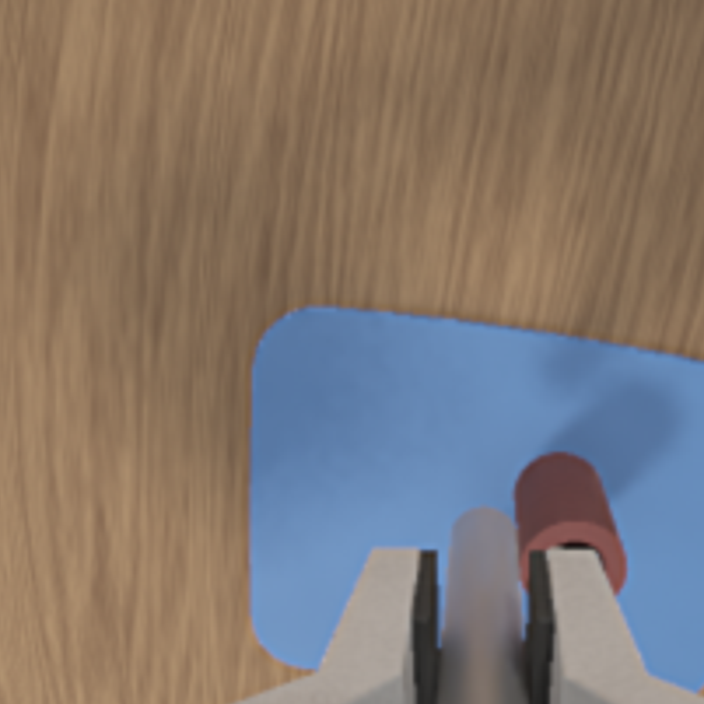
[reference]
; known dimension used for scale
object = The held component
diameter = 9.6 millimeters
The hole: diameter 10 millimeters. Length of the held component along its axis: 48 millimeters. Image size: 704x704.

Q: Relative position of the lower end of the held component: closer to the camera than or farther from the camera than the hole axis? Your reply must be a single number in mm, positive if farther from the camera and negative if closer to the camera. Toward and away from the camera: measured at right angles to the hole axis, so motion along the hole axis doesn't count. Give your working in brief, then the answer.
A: Tip at x=483, y=537, hole at x=573, y=570
Gap along the axis ≈ 3.0 mm
Pushed straight in, it lands at x=483, y=528
Its miss has a component of 51.4 px closer to the camera
Scale that way ≈ 5.98 px/mm
Offset = 51.4 / 5.98 = 8.6 mm
So: -8.6
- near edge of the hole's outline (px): x=571, y=541
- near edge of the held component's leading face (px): x=479, y=506
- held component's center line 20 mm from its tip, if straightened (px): x=483, y=608
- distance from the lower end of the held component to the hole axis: 15.4 mm
